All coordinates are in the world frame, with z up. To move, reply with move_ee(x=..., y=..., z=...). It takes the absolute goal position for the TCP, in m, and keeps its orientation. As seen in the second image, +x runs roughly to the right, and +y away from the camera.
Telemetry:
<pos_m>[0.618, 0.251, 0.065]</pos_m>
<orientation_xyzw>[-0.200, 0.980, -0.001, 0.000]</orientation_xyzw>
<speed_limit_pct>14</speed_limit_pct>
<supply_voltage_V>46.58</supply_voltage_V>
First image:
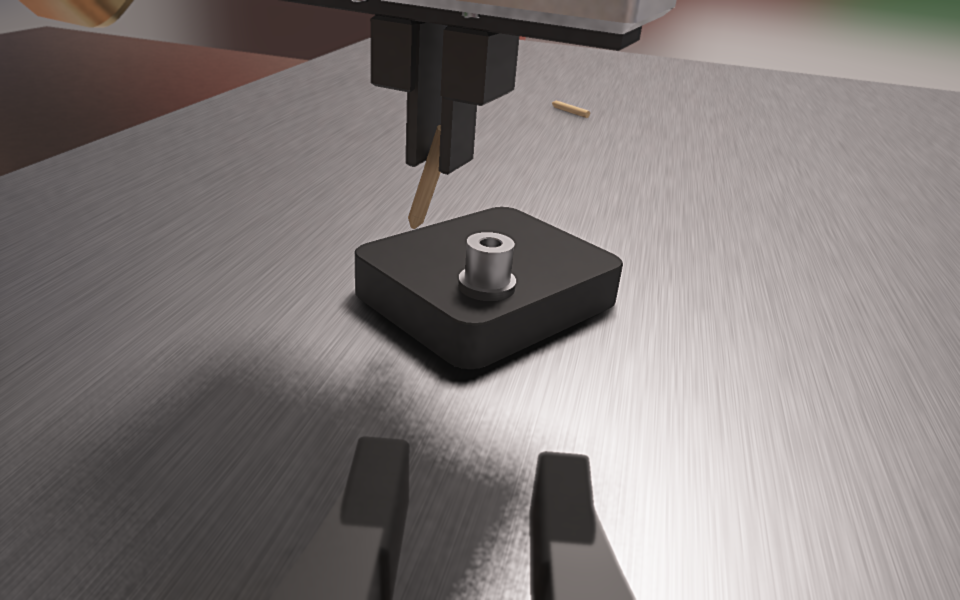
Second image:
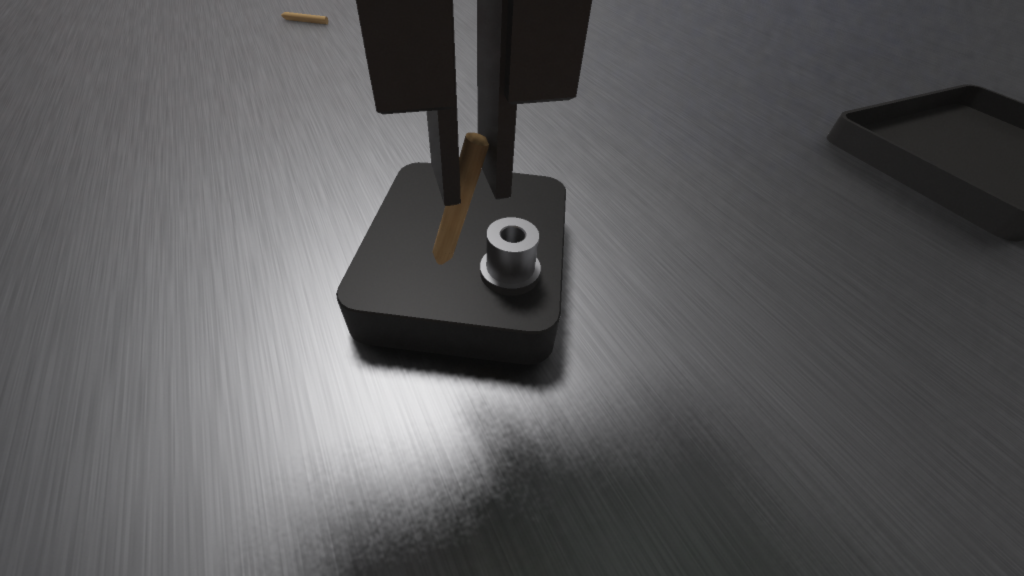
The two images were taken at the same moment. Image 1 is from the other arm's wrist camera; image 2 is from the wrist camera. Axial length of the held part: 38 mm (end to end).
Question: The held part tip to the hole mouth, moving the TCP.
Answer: move_ee(x=0.637, y=0.271, z=0.062)

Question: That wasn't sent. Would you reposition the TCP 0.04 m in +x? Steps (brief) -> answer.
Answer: Now at [0.618, 0.251, 0.065]
Move by [0.040, 0.000, 0.000]
x: 0.618 + 0.040 = 0.658
y: 0.251 + 0.000 = 0.251
z: 0.065 + 0.000 = 0.065
Answer: move_ee(x=0.658, y=0.251, z=0.065)
